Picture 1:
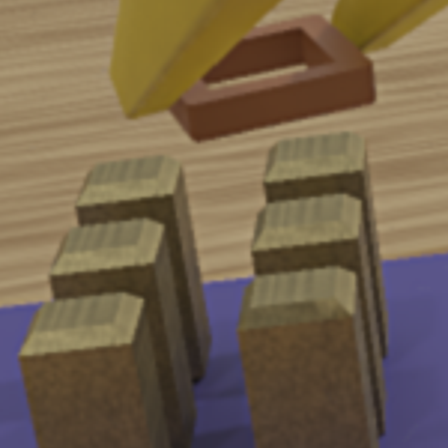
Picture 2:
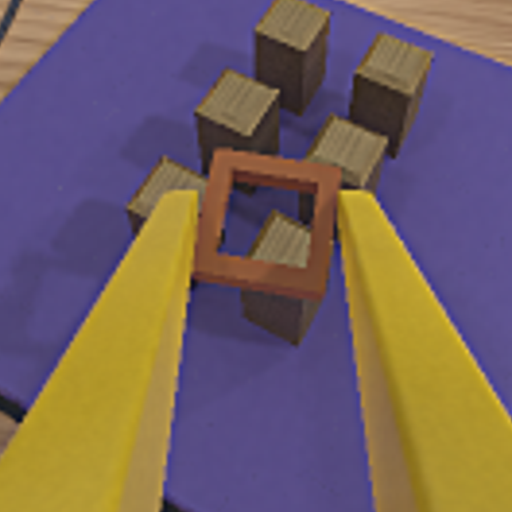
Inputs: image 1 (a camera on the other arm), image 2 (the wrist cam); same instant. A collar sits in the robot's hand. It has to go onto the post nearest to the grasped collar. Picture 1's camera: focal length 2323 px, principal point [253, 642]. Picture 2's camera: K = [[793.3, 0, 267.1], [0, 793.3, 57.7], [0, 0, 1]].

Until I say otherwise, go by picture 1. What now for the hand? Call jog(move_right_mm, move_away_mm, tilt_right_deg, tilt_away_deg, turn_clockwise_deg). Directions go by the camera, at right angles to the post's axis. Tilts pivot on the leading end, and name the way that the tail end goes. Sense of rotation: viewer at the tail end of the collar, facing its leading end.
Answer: jog(0.5, 9.2, -1, 3, 19)

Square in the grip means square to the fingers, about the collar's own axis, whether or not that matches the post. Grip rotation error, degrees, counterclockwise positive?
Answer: -10°

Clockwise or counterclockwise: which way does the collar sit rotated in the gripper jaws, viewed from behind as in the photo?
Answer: Clockwise
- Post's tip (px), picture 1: [294, 286]
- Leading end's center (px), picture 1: [261, 95]
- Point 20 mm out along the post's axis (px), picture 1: [271, 130]
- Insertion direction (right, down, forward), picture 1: [0.15, 0.86, 0.49]
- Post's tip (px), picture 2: [287, 249]
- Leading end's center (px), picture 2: [267, 227]
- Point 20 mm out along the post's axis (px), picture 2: [289, 202]
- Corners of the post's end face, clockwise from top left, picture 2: [277, 216], [322, 239], [298, 283], [252, 258]
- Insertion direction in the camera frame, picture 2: [0.00, 0.61, 0.79]
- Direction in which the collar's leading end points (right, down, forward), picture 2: [0.00, 0.57, 0.82]
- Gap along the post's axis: 27.0 mm
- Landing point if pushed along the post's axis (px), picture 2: [267, 289]
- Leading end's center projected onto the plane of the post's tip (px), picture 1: [294, 314]

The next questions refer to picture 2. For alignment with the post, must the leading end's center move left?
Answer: No

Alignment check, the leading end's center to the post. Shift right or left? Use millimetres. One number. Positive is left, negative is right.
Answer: -3.8
